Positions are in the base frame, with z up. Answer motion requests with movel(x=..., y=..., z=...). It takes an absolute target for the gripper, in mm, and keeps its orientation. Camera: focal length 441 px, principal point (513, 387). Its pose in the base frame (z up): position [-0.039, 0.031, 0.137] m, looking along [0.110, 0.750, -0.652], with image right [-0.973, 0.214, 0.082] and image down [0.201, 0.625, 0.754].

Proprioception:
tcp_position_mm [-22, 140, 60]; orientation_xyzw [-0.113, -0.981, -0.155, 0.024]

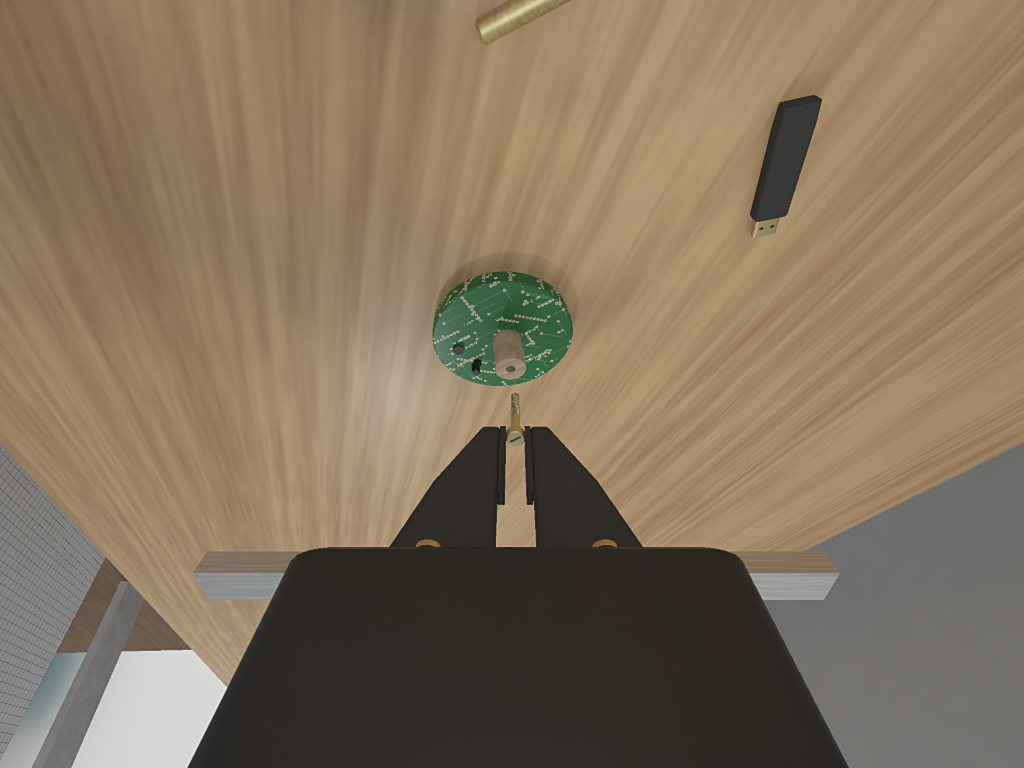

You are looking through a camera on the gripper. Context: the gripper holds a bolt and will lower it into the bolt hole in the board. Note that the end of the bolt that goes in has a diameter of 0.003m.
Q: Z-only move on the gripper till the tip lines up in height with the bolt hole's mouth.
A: movel(x=-22, y=140, z=42)
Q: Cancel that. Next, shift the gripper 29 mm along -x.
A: movel(x=-51, y=140, z=60)
